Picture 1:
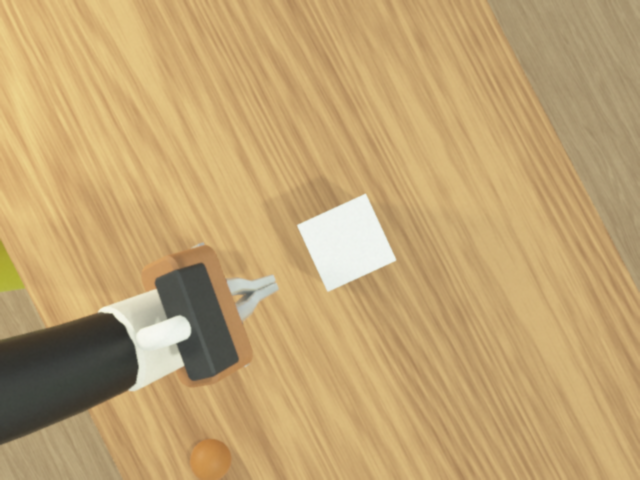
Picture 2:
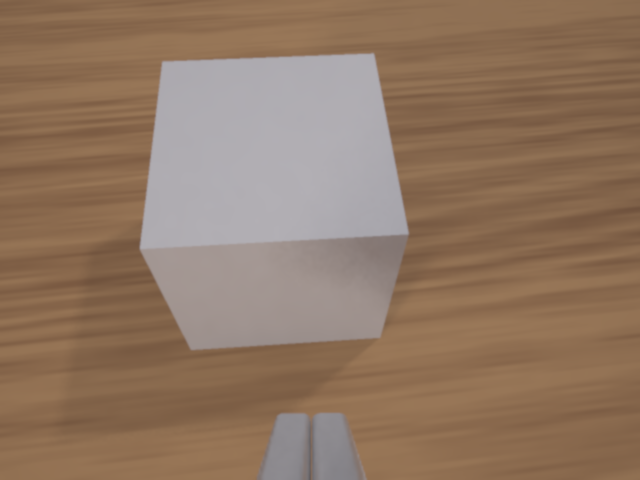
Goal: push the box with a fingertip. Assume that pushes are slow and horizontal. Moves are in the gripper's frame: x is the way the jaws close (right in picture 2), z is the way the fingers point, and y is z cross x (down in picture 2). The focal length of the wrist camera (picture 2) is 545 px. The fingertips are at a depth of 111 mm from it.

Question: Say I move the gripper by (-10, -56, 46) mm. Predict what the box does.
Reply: It slides along with almost no turn.

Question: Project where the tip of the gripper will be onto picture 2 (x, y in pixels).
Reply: (273, 176)

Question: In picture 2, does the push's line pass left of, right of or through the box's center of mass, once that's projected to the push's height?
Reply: Through it
